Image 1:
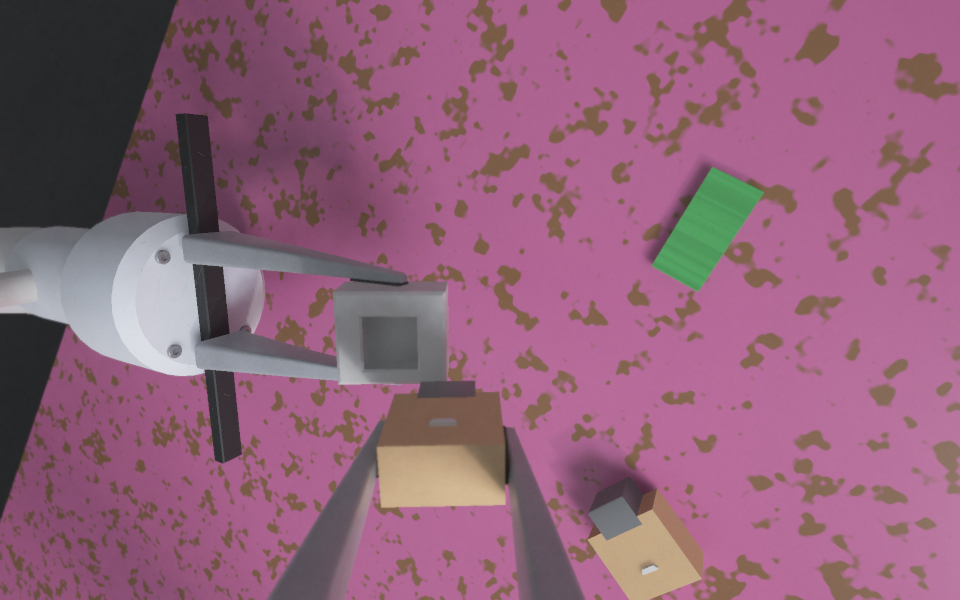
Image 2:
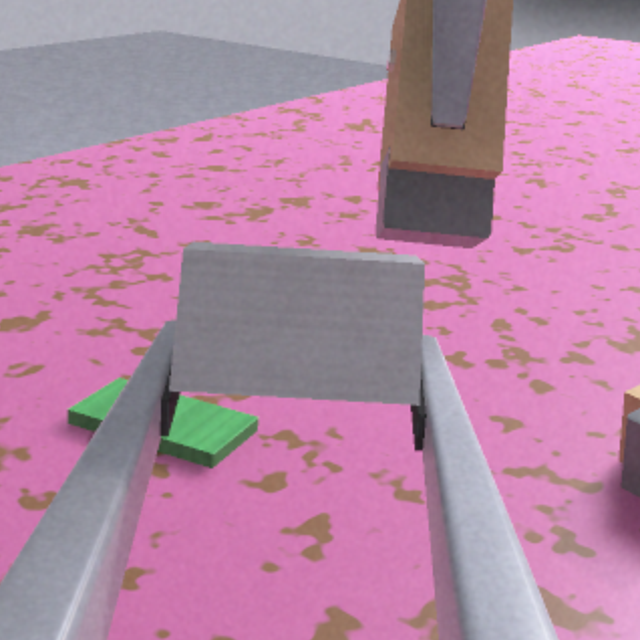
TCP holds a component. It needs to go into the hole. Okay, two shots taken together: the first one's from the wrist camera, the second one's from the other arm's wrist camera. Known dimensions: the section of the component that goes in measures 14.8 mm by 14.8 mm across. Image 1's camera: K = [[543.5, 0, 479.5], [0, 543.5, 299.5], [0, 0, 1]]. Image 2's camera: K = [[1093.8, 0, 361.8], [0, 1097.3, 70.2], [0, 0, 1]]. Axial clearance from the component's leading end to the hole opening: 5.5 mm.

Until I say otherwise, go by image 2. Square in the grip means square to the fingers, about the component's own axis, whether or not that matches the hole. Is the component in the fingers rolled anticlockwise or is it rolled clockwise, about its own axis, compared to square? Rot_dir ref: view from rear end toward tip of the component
Anticlockwise
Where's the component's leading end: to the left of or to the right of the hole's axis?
Right
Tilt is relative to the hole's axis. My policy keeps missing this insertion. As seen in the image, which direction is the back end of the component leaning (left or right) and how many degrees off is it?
Right, 2 degrees
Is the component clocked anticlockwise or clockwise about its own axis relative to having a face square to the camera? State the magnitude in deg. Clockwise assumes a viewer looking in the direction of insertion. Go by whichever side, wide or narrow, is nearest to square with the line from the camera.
Anticlockwise, 6°
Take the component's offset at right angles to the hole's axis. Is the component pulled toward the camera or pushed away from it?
pushed
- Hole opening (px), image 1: [389, 344]
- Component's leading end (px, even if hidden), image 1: [449, 404]
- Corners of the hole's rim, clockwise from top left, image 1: [361, 317], [416, 317], [417, 370], [363, 370]
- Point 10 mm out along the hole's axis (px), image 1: [384, 355]
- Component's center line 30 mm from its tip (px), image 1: [443, 464]
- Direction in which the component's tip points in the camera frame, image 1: [-0.01, -0.25, 0.97]
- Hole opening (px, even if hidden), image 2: [316, 260]
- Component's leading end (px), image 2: [430, 238]
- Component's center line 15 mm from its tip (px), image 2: [438, 134]
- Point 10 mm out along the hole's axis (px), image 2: [321, 181]
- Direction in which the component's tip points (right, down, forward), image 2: [-0.09, 0.96, -0.26]
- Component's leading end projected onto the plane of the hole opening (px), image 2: [428, 278]
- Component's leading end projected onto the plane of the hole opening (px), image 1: [449, 397]
